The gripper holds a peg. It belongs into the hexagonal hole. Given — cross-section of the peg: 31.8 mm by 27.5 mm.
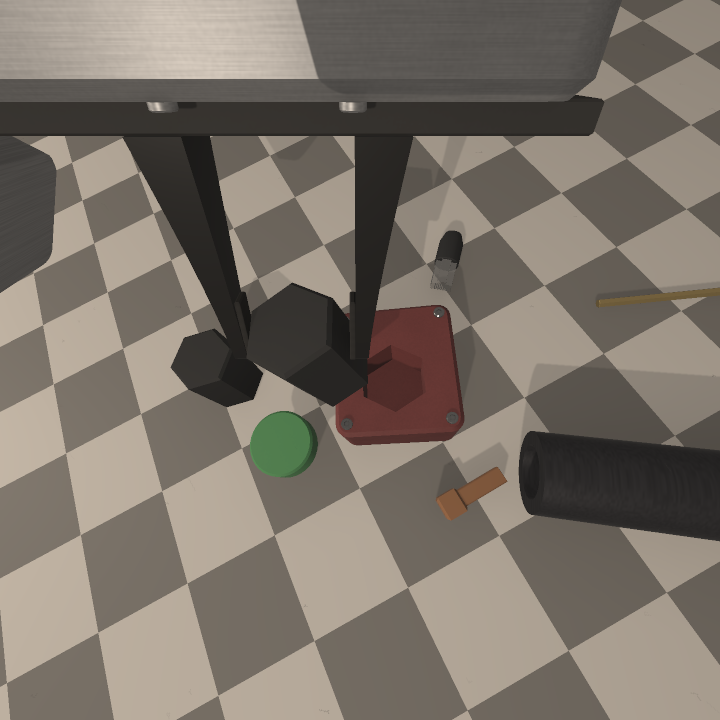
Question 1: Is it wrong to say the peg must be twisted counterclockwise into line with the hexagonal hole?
No
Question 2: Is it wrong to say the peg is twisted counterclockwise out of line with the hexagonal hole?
Yes
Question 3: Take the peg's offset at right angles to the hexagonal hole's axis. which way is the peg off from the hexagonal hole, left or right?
left
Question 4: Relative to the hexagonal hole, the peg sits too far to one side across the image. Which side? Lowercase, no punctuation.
left
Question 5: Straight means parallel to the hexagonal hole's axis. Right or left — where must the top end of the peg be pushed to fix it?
It must be pushed to the right.
